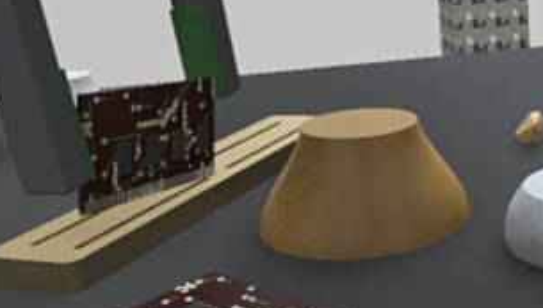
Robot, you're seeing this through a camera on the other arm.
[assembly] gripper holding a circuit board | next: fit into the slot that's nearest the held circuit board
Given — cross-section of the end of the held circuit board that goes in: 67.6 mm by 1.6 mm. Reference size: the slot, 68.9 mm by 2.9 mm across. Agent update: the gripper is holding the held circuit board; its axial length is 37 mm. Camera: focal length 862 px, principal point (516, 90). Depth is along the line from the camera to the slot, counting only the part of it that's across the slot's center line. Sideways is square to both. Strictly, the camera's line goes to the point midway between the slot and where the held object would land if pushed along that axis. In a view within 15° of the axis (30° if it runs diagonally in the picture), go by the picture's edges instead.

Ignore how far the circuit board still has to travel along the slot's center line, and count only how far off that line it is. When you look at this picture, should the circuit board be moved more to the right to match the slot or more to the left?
left
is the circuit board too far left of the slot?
no
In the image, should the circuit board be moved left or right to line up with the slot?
Left
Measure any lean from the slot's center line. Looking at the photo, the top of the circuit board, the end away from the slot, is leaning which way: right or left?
right
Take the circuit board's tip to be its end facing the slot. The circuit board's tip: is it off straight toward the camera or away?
Toward, by 4°.
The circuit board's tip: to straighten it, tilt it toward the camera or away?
Away, by 4°.
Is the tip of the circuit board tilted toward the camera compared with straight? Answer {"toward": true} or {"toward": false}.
{"toward": true}
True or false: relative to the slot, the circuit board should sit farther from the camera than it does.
True
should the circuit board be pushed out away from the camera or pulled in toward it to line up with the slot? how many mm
pushed out away from the camera, 3.2 mm
